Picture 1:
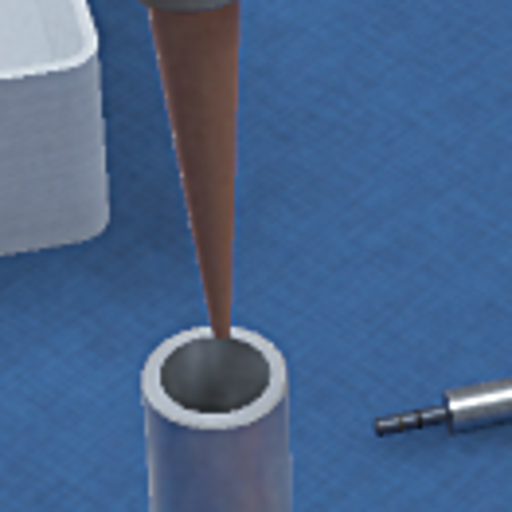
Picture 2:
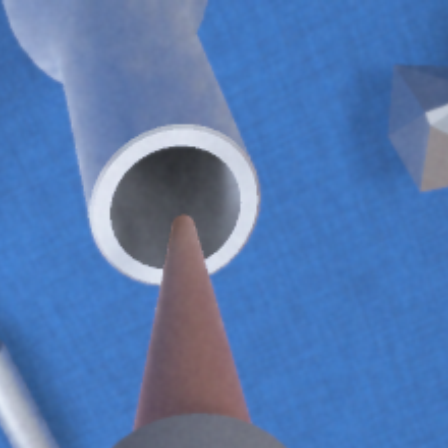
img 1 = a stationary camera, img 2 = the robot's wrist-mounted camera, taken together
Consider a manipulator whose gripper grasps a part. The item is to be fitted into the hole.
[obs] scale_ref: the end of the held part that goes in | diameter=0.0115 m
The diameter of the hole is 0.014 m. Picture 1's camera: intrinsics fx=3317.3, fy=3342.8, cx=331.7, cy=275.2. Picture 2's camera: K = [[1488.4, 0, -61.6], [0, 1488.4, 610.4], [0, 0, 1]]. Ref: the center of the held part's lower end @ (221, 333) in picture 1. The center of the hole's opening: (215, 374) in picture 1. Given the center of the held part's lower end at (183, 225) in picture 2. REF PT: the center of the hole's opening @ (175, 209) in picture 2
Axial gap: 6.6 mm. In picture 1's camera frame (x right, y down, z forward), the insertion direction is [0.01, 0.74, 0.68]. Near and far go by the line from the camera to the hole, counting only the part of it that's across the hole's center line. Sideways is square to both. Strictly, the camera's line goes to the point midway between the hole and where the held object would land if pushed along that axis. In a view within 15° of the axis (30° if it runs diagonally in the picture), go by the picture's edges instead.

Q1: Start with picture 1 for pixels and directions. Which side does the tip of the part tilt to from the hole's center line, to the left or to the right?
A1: right
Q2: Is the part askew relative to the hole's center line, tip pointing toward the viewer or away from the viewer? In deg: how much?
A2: toward, 6°
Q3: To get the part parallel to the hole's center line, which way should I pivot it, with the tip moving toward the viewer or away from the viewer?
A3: away
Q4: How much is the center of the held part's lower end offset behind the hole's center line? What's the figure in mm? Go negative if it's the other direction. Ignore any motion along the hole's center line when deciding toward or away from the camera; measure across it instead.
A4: +0.4
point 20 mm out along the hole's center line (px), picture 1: (210, 255)
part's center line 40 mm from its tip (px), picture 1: (198, 60)
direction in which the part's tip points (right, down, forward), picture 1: [0.05, 0.80, 0.60]
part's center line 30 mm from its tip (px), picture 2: (189, 367)
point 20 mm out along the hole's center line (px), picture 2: (200, 293)
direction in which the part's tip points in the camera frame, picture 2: [0.11, -0.62, 0.78]
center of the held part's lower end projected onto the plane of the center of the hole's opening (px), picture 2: (175, 199)
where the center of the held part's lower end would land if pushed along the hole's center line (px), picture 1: (223, 372)
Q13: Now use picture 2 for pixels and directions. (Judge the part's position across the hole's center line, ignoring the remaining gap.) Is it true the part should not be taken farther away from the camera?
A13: No
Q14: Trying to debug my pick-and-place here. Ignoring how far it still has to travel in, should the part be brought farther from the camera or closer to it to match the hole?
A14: Farther
